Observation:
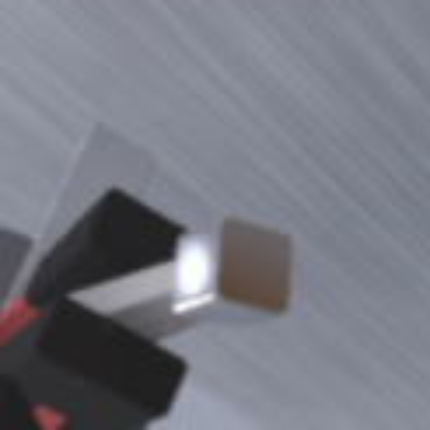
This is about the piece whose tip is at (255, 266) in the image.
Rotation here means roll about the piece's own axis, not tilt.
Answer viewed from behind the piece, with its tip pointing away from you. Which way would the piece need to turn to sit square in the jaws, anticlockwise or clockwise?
Anticlockwise

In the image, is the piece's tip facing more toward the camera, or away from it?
Toward
